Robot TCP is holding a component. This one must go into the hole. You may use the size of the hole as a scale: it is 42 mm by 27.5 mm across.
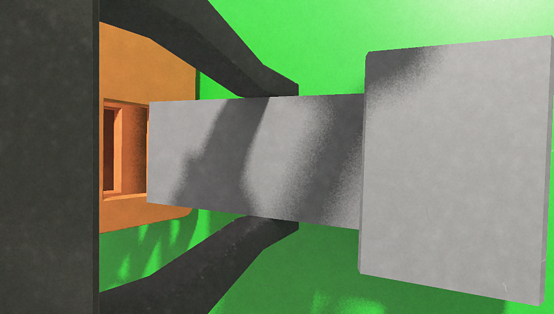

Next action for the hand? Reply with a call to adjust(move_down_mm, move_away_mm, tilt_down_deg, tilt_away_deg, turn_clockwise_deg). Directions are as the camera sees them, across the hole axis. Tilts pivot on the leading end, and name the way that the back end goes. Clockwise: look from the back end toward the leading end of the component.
adjust(-0.9, -1.0, -1, 0, 0)
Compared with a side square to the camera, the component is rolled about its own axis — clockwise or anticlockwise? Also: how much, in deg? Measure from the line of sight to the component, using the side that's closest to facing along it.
anticlockwise, 1.2°
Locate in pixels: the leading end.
(171, 152)
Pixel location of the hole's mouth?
(130, 150)
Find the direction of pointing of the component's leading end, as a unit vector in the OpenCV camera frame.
[-0.88, -0.04, 0.47]
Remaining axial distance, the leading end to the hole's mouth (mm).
23.5 mm
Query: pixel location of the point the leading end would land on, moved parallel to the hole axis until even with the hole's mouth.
(132, 152)
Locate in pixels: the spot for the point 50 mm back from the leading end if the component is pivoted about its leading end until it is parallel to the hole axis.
(272, 153)
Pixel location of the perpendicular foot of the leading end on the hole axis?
(169, 150)
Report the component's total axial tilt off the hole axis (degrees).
1.4°
